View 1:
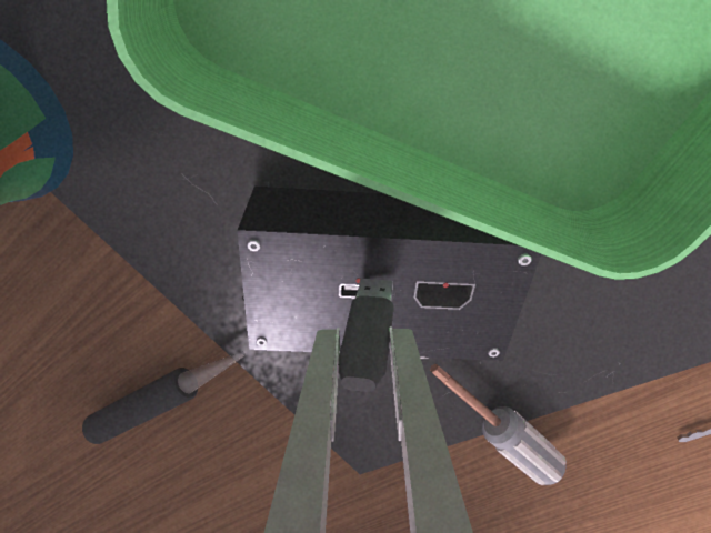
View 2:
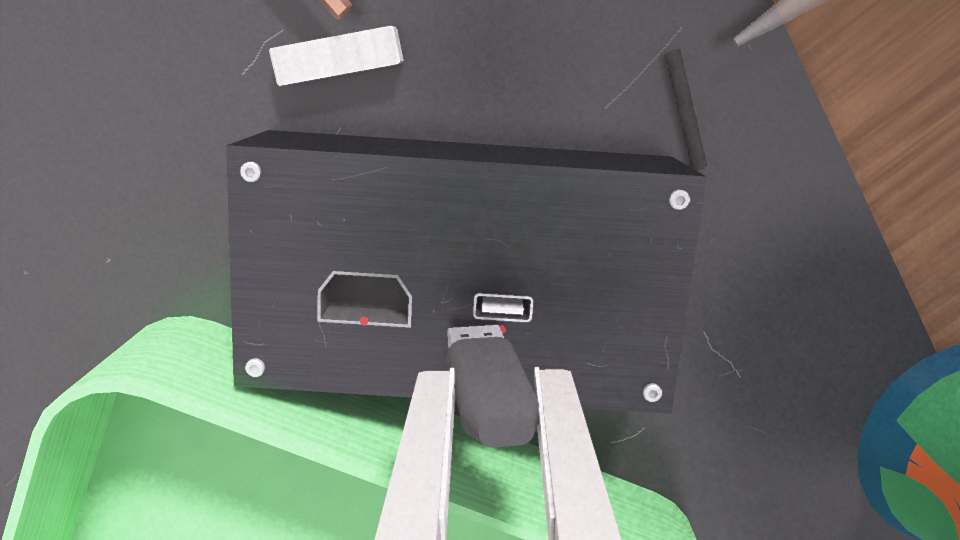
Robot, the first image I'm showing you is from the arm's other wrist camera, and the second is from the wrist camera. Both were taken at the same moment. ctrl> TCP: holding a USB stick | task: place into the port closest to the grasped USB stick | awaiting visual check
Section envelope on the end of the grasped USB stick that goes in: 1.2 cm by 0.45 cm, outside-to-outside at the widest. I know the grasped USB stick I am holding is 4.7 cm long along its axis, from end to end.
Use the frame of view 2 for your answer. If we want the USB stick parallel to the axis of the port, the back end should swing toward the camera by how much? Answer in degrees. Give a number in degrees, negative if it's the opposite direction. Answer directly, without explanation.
0

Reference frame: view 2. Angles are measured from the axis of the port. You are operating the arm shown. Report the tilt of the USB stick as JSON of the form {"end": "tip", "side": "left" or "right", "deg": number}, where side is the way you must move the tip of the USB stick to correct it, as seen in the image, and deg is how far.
{"end": "tip", "side": "right", "deg": 8}

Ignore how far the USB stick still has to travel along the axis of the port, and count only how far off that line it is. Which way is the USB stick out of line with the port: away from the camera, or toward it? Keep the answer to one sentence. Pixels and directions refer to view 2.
It is out of line away from the camera.

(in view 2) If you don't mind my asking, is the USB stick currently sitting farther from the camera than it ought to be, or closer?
farther

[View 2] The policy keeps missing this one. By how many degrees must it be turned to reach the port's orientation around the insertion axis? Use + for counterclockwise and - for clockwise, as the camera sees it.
-5°
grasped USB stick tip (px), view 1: [376, 284]
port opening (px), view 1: [357, 291]
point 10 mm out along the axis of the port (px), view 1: [357, 309]
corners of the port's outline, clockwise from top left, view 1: [341, 285], [375, 287], [373, 297], [340, 296]
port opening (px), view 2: [503, 307]
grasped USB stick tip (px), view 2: [473, 335]
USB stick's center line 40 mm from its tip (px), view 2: [500, 414]
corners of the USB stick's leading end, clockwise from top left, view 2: [447, 327], [498, 324], [498, 342], [447, 345]
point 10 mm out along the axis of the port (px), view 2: [504, 322]
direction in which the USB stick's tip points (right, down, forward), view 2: [-0.13, -0.28, 0.95]
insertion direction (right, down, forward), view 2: [0.01, -0.28, 0.96]
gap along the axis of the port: 2.7 mm
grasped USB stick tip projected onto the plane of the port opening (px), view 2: [473, 331]
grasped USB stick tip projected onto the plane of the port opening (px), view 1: [376, 279]

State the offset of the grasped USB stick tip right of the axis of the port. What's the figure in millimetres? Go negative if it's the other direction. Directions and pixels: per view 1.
7.1
